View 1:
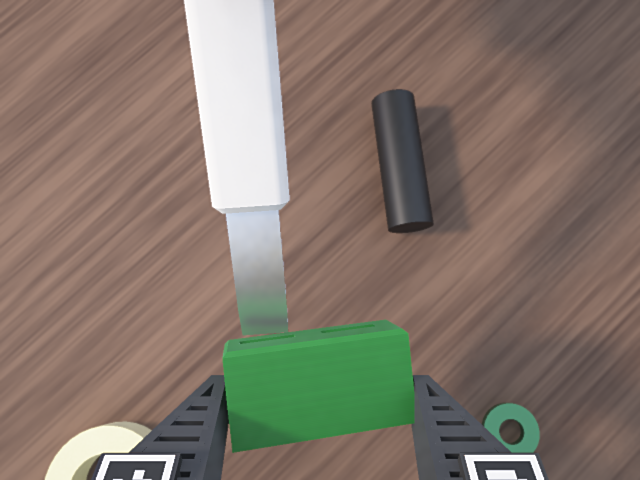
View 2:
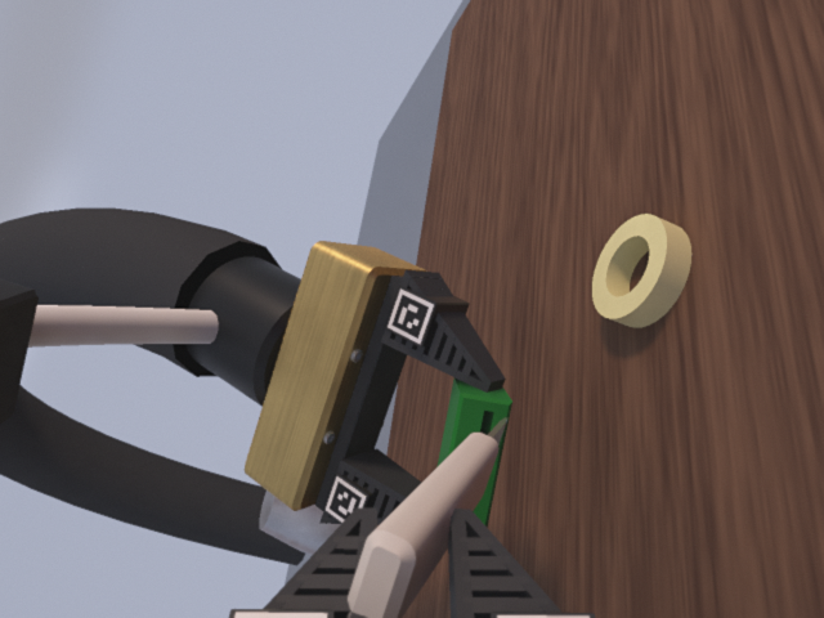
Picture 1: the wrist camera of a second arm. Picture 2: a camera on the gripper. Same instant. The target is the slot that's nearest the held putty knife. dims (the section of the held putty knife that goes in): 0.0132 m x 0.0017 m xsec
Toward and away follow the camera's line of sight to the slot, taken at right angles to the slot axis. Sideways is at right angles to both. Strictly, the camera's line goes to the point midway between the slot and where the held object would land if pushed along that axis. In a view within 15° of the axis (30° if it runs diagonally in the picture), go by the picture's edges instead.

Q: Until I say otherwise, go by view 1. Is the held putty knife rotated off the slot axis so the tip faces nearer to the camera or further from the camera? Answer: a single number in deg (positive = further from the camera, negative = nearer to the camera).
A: 20
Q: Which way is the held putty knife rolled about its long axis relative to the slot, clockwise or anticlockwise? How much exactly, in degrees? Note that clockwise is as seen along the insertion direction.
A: 8° clockwise
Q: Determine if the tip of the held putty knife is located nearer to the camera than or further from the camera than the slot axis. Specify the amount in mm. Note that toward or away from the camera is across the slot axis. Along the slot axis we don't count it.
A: 5.2 mm further
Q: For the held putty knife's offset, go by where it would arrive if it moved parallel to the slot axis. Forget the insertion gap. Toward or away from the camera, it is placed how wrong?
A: Too far away from the camera
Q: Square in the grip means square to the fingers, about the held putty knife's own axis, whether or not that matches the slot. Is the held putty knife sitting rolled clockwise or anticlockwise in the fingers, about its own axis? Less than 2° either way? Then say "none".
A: Clockwise
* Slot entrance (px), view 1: (267, 339)
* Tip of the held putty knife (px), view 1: (265, 333)
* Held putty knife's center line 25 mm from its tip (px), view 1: (256, 249)
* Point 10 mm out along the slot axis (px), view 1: (263, 302)
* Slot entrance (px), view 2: (484, 432)
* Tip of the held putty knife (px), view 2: (500, 435)
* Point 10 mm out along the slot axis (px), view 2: (489, 442)
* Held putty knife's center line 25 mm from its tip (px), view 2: (485, 454)
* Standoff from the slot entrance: 0.8 mm
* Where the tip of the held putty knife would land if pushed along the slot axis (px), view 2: (500, 434)
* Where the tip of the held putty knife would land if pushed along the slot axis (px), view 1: (265, 335)
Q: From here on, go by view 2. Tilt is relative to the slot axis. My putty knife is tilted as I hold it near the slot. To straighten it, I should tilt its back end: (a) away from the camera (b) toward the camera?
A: a
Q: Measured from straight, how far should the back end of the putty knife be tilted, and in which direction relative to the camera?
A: 12°, away from the camera
